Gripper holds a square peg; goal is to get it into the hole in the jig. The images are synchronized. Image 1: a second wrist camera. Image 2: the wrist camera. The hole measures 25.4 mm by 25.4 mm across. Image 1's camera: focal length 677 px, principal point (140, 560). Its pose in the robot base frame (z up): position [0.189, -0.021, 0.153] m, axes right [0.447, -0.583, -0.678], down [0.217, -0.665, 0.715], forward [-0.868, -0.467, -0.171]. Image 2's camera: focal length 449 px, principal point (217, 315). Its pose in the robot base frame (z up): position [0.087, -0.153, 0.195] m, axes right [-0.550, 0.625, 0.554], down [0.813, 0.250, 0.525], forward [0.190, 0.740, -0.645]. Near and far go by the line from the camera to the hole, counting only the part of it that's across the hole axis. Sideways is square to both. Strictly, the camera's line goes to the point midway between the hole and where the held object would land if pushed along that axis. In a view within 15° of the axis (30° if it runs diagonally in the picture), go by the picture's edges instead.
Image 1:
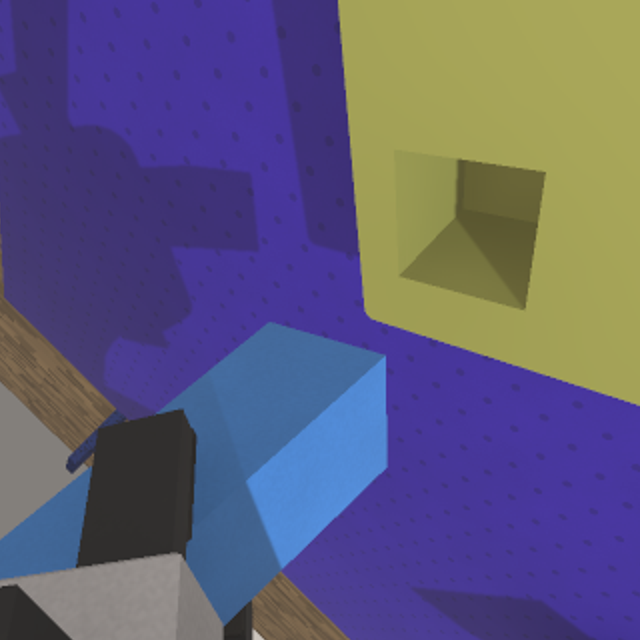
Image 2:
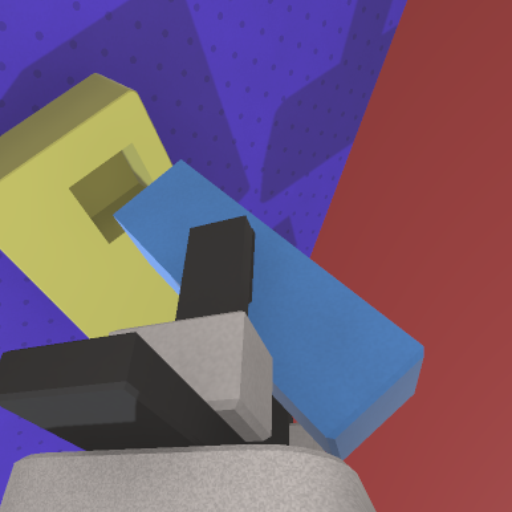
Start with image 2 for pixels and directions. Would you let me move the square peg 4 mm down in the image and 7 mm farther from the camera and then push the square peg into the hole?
Not yet. Tilt the square peg's rear end 2.8° up in the image and 7.9° closer to the camera, pivoting on its leading end. Turn it 3.5° clockwise, as seen from its rear end. Then make that move, and push it straight in.

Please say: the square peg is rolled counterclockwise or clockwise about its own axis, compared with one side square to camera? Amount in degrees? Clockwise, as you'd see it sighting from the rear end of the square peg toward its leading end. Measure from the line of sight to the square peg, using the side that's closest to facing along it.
12.0° clockwise
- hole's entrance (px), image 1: (461, 231)
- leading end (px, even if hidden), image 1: (332, 391)
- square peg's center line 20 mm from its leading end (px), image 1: (255, 460)
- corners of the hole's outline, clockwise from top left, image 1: (394, 149), (545, 171), (525, 310), (398, 276)
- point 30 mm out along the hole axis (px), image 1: (352, 347)
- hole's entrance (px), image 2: (120, 195)
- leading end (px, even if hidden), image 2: (162, 213)
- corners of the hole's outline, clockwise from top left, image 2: (68, 188), (132, 142), (164, 202), (109, 244)
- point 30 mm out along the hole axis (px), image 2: (161, 231)
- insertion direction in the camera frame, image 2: [-0.55, -0.53, 0.65]
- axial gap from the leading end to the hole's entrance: 34 mm
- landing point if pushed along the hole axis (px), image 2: (113, 174)
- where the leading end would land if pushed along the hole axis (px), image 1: (449, 266)
